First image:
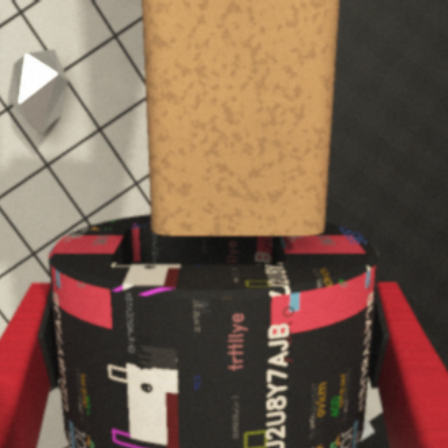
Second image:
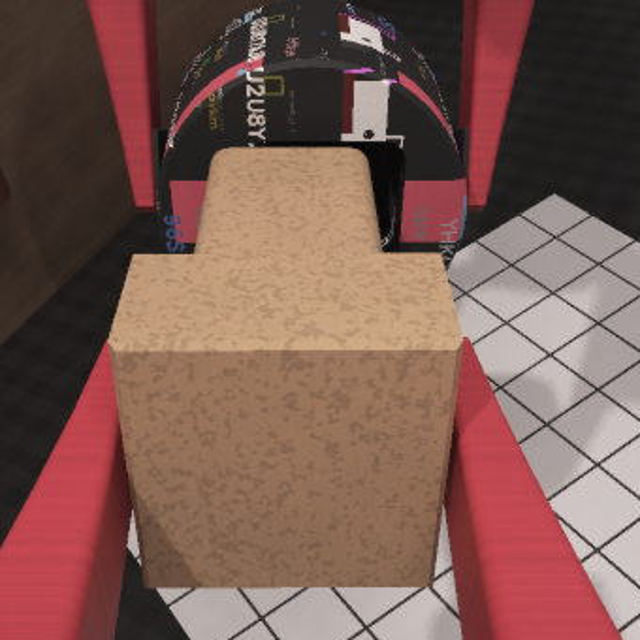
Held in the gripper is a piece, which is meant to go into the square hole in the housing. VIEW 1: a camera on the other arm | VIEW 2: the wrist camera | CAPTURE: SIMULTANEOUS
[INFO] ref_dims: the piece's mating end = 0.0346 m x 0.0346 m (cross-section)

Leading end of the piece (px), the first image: (236, 212)
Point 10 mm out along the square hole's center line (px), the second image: (325, 237)
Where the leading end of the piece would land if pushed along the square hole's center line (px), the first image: (236, 245)
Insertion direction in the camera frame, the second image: [-0.01, -0.67, 0.75]
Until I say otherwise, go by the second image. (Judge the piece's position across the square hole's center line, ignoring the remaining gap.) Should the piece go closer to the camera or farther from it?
Farther
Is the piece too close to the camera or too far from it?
Too close
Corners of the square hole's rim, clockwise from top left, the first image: (129, 225), (275, 225), (289, 265), (106, 265)
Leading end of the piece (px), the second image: (290, 223)
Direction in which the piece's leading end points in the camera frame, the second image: [0.00, -0.62, 0.78]
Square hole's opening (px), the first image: (200, 242)
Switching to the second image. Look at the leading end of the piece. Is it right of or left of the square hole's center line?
Left
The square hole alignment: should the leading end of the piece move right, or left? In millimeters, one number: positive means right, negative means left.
7.9
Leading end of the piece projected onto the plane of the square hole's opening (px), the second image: (290, 207)
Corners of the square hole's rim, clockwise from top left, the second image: (243, 141), (407, 141), (396, 283), (249, 283)
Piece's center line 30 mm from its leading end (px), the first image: (238, 64)
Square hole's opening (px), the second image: (324, 216)
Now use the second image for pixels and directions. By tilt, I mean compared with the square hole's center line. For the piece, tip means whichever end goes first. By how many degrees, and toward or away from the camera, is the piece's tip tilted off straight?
3.4 degrees, away from the camera.
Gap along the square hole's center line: 7.4 mm
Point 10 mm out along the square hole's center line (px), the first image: (200, 198)
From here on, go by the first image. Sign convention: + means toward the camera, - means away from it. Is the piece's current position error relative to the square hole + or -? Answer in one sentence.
The error is +.
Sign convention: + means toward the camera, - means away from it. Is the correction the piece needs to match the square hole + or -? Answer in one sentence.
The correction is -.
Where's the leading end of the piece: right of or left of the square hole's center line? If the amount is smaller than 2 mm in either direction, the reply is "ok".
Right
